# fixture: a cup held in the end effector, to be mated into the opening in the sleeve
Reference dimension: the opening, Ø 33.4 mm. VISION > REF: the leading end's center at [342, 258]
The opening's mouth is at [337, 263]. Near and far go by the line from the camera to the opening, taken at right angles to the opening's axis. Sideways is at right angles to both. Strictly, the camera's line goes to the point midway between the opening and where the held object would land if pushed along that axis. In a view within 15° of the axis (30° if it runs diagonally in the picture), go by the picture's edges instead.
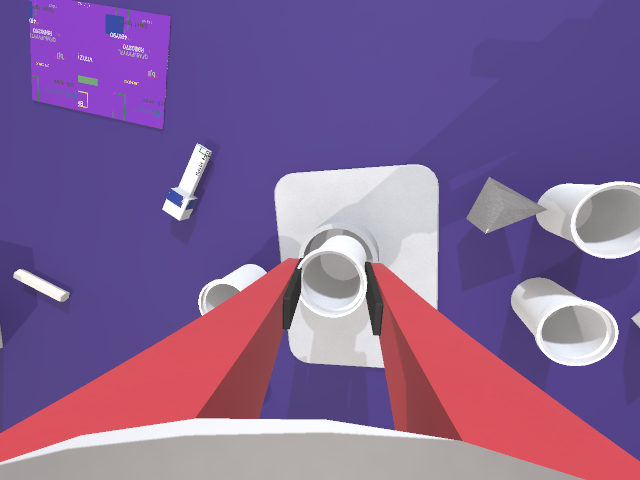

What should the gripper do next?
It's lined up and straight, so push it straight in.
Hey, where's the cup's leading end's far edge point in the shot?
[332, 278]
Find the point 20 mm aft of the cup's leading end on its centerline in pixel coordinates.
[335, 272]
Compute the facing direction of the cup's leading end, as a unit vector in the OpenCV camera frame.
[0.21, -0.22, 0.95]
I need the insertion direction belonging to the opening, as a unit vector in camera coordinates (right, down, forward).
[0.21, -0.22, 0.95]
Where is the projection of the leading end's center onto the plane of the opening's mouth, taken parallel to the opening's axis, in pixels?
[342, 258]
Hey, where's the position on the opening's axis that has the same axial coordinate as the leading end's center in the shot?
[337, 263]
